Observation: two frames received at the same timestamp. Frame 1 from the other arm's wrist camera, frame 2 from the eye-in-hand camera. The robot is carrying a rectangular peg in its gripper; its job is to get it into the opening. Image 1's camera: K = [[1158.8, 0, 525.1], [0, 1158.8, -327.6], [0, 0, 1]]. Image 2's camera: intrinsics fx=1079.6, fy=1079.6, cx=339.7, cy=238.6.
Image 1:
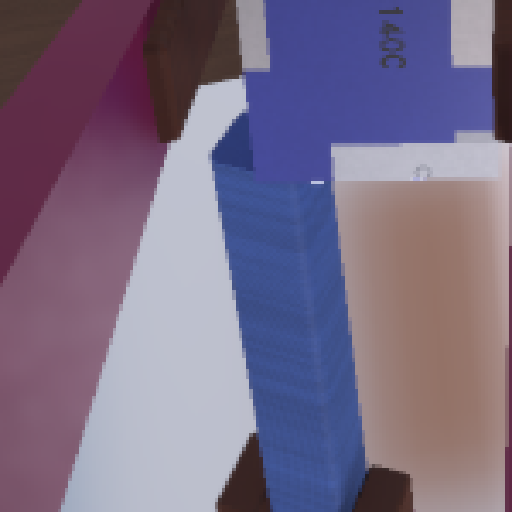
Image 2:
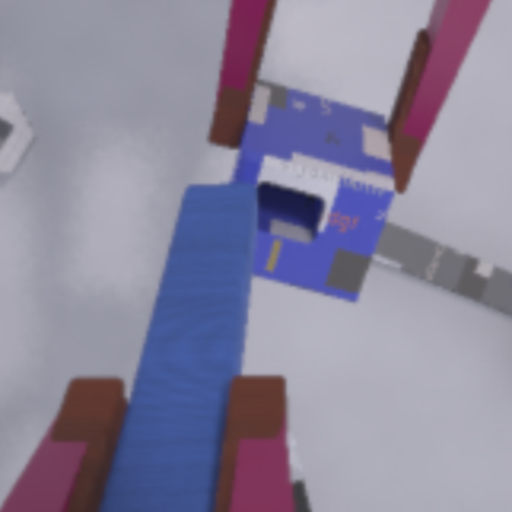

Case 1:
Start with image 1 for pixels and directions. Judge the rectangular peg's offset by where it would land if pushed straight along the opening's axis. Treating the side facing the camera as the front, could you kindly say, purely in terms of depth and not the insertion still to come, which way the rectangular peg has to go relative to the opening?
Toward the front
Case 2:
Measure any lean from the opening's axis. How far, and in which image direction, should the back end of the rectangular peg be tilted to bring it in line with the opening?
2° to the left
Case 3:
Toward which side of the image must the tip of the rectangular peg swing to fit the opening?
Right
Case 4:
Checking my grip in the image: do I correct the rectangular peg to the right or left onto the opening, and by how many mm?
Right, 9.7 mm
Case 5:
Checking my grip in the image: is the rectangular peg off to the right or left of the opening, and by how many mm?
Left, 9.7 mm
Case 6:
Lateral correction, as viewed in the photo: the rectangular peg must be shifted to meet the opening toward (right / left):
Right
